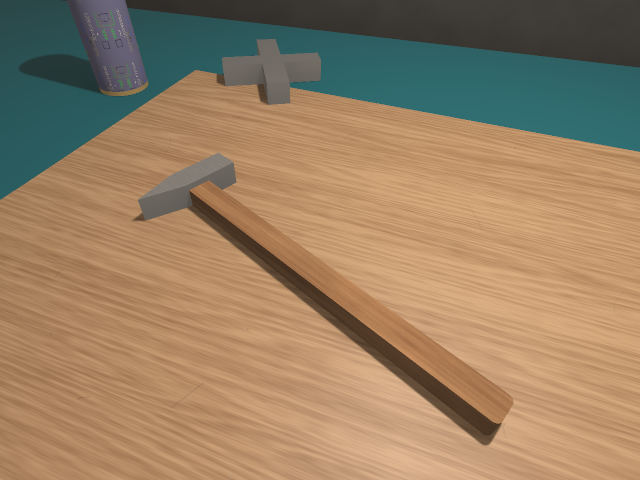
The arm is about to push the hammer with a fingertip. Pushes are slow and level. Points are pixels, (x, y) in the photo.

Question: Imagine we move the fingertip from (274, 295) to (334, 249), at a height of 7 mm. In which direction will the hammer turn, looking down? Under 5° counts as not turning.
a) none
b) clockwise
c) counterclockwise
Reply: c
